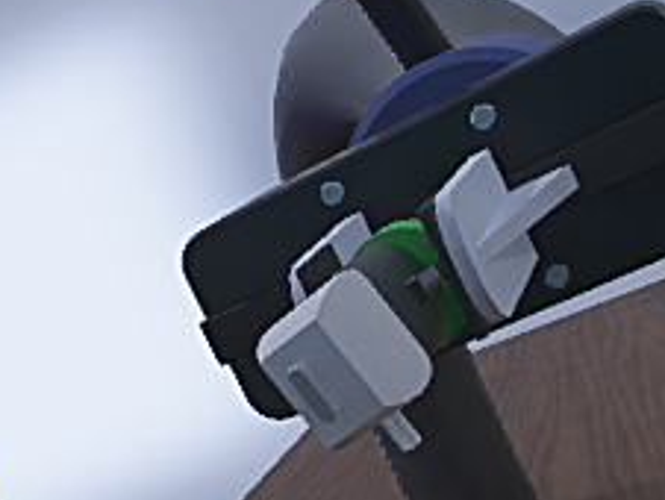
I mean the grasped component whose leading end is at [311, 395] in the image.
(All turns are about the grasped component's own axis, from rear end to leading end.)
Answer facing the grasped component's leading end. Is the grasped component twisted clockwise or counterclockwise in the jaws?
counterclockwise

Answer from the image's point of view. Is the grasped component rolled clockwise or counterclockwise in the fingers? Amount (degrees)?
counterclockwise, 13.2°

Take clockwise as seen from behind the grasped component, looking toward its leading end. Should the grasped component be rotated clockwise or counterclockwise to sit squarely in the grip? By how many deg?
counterclockwise, 13.2°

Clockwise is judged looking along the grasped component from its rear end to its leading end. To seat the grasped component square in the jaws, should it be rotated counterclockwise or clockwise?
counterclockwise
